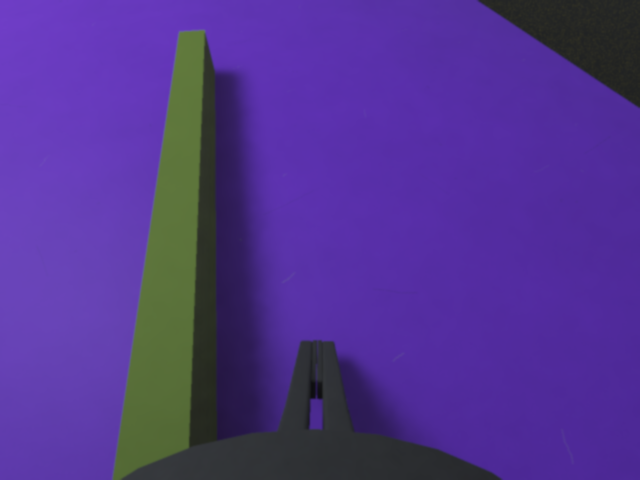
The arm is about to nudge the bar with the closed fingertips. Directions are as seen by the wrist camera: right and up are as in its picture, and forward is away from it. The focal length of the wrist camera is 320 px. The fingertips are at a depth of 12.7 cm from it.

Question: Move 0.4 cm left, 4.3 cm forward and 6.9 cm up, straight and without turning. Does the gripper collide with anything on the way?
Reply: No

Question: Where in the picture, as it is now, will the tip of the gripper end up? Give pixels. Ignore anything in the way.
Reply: [310, 190]

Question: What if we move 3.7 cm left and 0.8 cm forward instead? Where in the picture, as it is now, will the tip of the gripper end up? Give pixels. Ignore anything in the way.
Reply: [228, 341]

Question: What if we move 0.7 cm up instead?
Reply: [317, 330]

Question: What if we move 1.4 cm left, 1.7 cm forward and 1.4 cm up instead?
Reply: [286, 303]

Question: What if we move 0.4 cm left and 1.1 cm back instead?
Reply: [304, 358]

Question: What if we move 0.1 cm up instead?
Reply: [317, 345]

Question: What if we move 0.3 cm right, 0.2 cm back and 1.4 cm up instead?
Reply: [324, 314]
